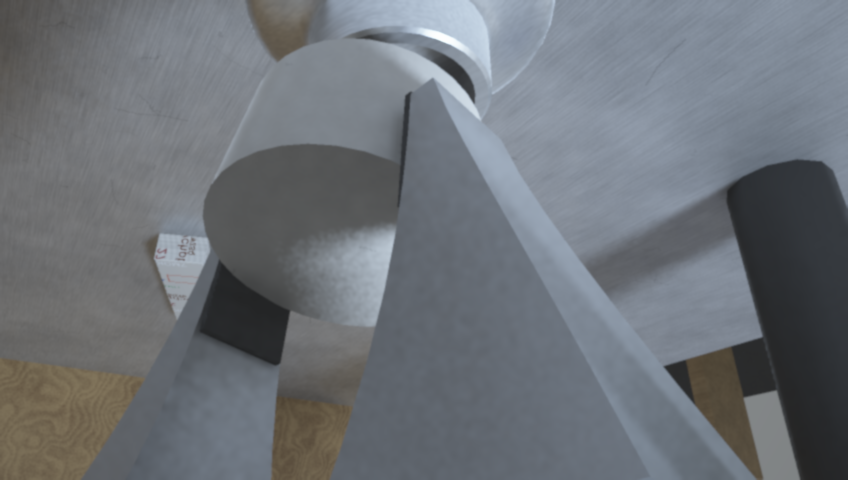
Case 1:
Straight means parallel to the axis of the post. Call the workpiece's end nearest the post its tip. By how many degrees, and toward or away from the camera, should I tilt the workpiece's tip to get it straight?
13 degrees, toward the camera.
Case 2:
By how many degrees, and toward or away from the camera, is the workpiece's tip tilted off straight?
13 degrees, away from the camera.
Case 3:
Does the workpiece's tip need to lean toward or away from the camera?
It needs to lean toward the camera.
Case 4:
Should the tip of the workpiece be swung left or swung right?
It should be swung left.
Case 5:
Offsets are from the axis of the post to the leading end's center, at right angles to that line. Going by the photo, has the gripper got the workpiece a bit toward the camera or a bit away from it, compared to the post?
A bit toward the camera, 3.0 mm.
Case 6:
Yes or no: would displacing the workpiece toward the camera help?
No
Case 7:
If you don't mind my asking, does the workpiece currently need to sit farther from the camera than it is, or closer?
farther
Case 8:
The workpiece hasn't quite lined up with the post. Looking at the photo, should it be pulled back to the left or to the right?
It should be pulled back to the right.
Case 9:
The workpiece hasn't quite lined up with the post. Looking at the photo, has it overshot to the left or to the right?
It has overshot to the left.
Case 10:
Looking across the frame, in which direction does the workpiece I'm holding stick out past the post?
To the left.
